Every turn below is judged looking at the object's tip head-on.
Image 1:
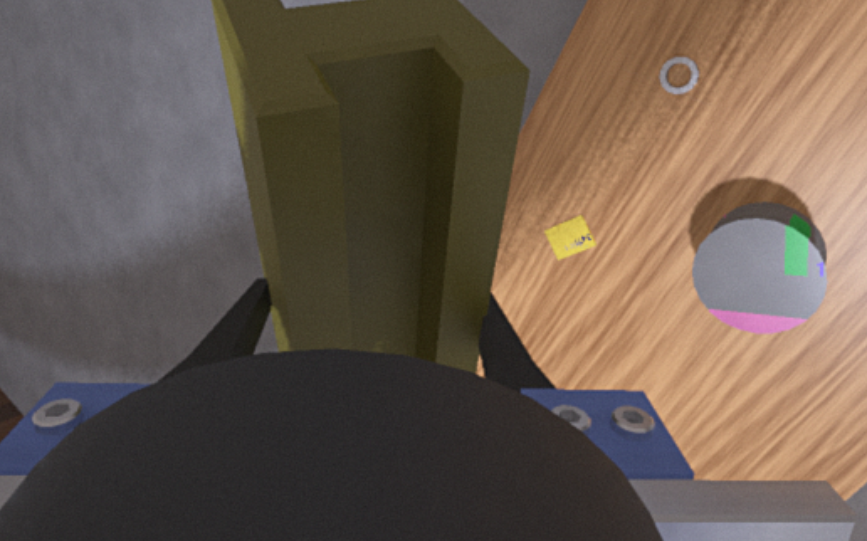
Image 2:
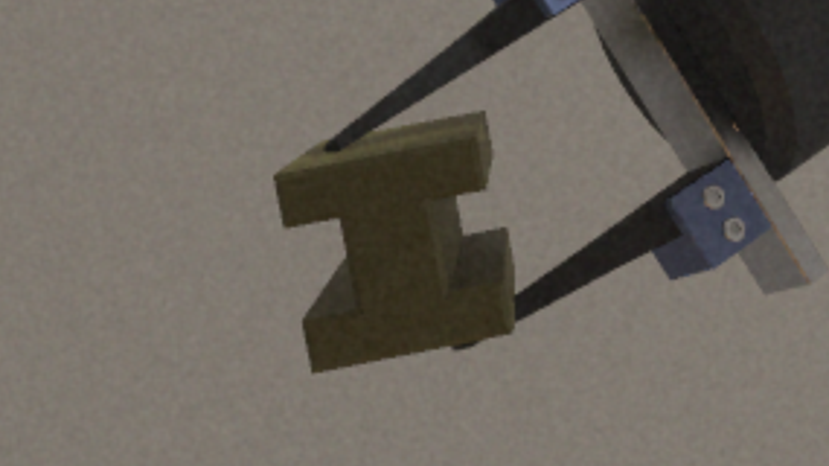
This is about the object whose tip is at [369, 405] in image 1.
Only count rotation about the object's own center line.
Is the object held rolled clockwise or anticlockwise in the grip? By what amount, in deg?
clockwise, 21 deg
